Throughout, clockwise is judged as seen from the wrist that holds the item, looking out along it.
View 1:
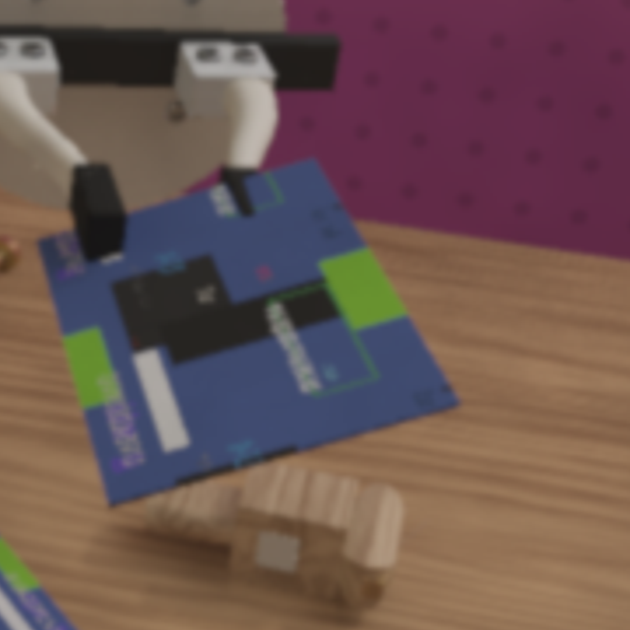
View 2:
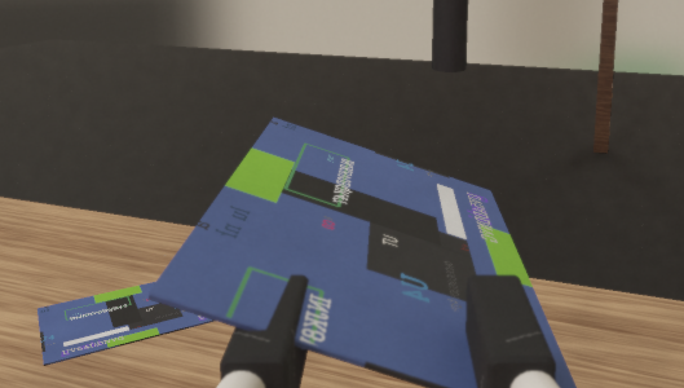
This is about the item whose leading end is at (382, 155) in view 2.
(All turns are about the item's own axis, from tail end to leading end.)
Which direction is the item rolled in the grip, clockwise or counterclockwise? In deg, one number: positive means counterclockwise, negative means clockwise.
-19

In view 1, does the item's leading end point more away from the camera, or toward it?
toward

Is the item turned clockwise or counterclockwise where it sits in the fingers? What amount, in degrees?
19° clockwise
